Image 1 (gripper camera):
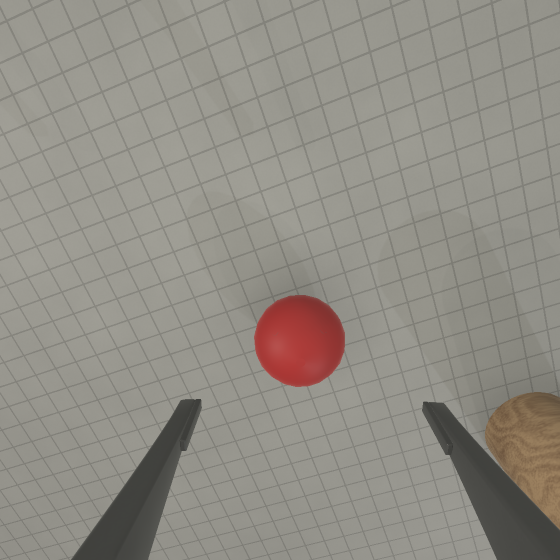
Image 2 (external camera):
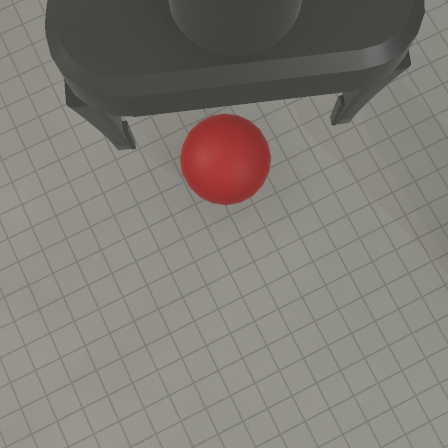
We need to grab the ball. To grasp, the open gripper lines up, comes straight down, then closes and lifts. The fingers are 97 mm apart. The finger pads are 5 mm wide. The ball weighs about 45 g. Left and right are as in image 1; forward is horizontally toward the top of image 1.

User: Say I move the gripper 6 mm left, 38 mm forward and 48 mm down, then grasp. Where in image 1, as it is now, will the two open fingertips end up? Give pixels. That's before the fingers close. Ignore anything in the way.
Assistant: (206, 287) and (387, 288)

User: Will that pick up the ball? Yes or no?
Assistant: No

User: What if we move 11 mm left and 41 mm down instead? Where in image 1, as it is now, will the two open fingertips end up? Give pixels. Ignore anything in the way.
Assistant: (198, 358) and (376, 359)

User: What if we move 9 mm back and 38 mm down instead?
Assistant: (218, 375) and (396, 377)

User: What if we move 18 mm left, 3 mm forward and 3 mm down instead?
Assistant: (162, 393) and (379, 396)

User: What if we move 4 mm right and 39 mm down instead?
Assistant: (225, 359) and (405, 361)
